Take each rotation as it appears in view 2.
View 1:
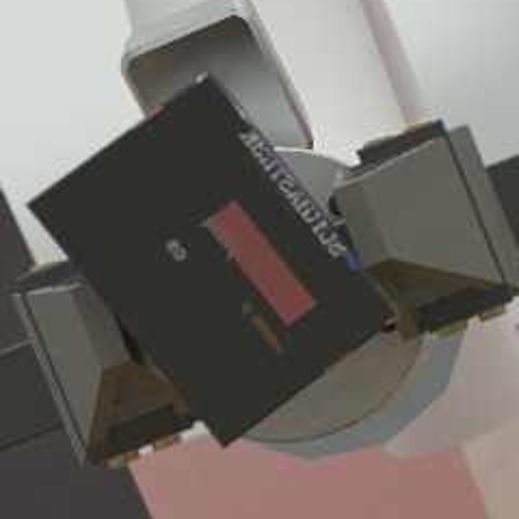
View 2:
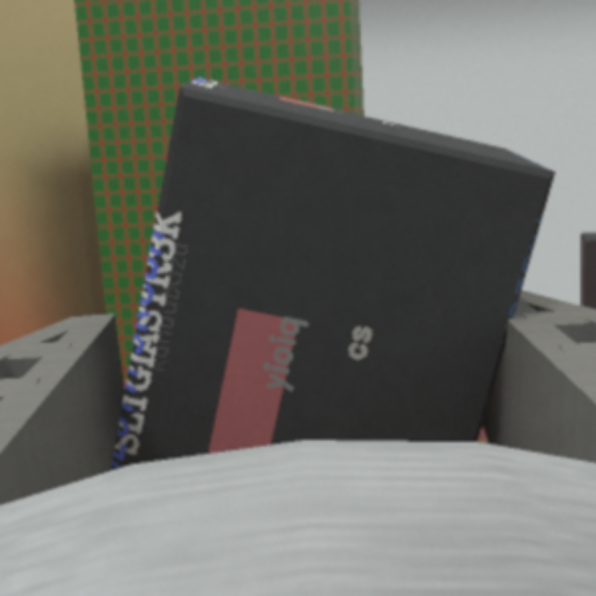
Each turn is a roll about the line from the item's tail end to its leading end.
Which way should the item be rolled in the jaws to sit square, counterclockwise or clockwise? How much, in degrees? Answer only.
counterclockwise, 15.8°
